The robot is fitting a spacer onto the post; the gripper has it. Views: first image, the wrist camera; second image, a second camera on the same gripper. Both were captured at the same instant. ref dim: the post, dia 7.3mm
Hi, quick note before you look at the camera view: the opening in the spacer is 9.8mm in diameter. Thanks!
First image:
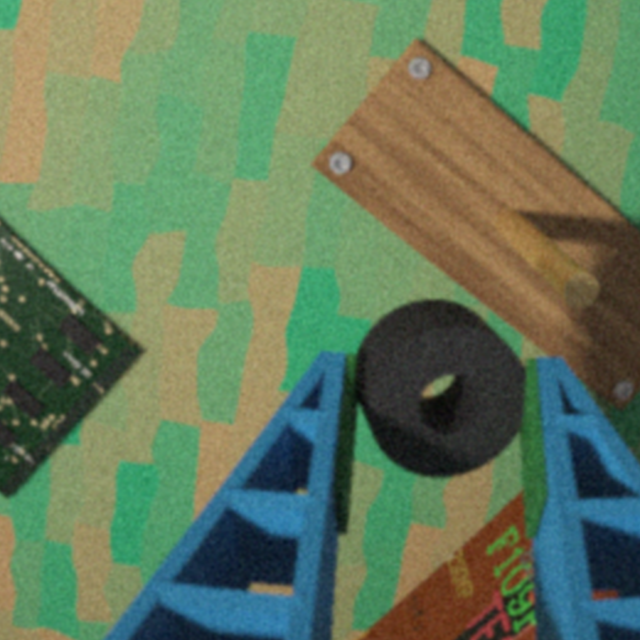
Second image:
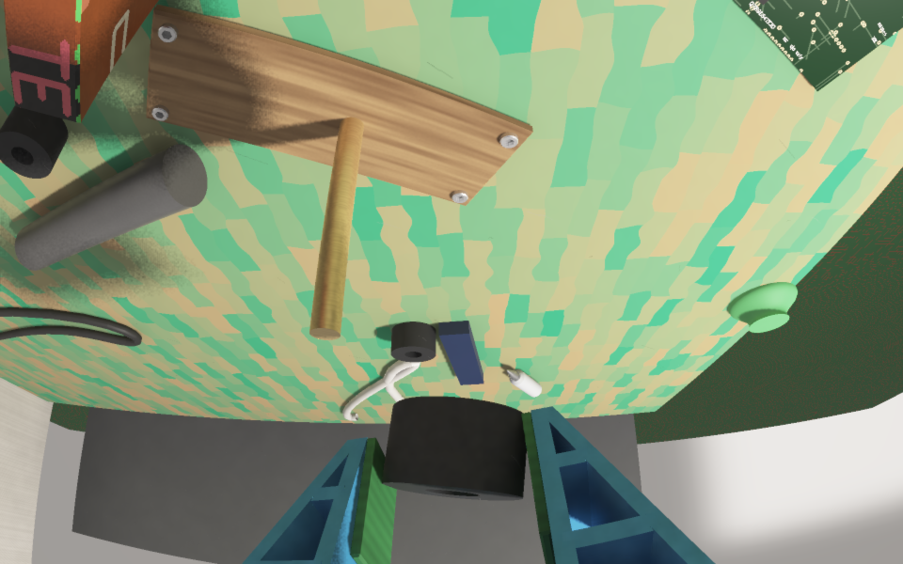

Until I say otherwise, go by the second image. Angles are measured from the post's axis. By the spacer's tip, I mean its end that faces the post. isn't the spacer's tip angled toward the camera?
yes
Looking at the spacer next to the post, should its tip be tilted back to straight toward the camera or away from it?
Its tip should be tilted back away from the camera.
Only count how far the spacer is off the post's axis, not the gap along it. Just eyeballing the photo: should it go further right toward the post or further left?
It should go further left.
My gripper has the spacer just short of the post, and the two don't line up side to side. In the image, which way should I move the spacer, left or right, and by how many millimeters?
Left, 28.6 mm
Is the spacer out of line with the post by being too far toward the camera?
Yes
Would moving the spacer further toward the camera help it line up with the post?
No
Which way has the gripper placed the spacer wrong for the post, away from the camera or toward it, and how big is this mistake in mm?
Toward the camera, 17.3 mm.
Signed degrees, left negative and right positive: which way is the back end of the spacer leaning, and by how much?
-7°
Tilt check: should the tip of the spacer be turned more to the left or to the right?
left
